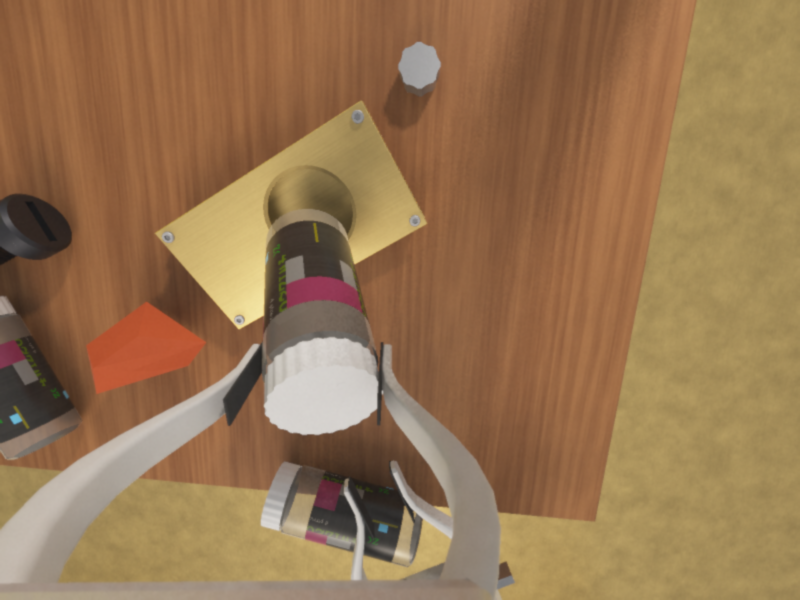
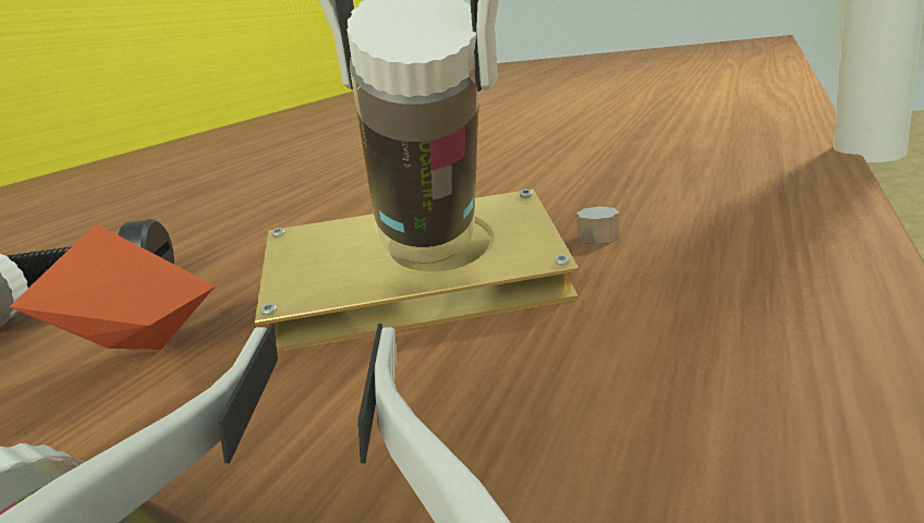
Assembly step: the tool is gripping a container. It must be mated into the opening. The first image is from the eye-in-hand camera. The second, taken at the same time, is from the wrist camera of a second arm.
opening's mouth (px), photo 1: (310, 213)
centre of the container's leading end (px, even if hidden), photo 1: (307, 242)
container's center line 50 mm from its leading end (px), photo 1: (315, 305)
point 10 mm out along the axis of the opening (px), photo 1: (307, 217)
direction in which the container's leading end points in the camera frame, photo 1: [-0.24, -0.66, 0.72]
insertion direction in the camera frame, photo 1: [-0.05, -0.43, 0.90]
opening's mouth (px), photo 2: (438, 240)
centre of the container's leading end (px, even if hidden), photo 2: (425, 226)
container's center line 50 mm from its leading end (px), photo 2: (420, 142)
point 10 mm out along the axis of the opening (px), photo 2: (436, 221)
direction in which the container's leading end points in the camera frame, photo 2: [0.00, 0.59, 0.81]
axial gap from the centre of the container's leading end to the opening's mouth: 14.9 mm
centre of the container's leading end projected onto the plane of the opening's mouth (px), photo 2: (428, 254)
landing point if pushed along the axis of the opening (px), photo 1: (312, 235)
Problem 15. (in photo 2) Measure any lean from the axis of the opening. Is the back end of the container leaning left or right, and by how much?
Right, 2.7°
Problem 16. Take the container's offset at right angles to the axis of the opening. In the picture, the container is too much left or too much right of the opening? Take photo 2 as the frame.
Too much left
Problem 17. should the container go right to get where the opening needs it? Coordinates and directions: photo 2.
yes
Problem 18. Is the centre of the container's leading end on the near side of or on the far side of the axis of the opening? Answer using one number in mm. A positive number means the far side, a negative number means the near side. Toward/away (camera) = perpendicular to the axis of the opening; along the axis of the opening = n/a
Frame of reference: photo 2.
-11.1
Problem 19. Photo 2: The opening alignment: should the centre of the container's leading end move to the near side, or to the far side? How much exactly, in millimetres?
far side, 11.1 mm
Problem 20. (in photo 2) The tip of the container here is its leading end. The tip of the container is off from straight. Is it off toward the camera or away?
away
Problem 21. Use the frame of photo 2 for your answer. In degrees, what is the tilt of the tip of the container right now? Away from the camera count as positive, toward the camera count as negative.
+20.0°
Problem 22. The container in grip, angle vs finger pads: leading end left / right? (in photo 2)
left
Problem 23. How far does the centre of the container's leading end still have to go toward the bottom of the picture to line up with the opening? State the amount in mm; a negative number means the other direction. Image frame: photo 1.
-12.3
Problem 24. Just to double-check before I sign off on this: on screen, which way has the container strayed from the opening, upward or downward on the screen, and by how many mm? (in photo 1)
Downward, 12.3 mm
